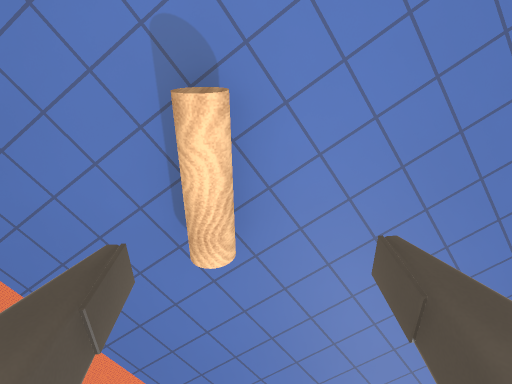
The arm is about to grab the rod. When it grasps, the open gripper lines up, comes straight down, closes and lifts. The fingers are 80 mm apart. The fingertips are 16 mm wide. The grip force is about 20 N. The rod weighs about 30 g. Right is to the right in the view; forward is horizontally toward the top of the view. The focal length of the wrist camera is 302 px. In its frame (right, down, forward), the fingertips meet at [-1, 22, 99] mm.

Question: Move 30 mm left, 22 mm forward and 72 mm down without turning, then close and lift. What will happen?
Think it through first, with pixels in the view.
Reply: Open fingertips: [112, 140] and [269, 136]
Their height above the table: 7 mm
Way in: clear.
The fingers overlap it by 20 mm from their tips.
Width at the pads: 26 mm
Once gripped, the pads press on it head-on.
Weight: about 30 g
Center of mass: [207, 182], 22 mm horizontally from the middle of where it's gripped
The pads can hold that.
Answer: It's held firmly, and lifts cleanly.
